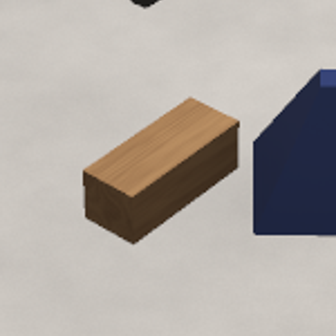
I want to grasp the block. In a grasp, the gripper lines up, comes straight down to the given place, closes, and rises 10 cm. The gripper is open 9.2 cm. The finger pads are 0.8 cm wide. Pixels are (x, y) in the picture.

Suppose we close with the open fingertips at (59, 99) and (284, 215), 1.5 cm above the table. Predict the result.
It's held firmly, and lifts cleanly.
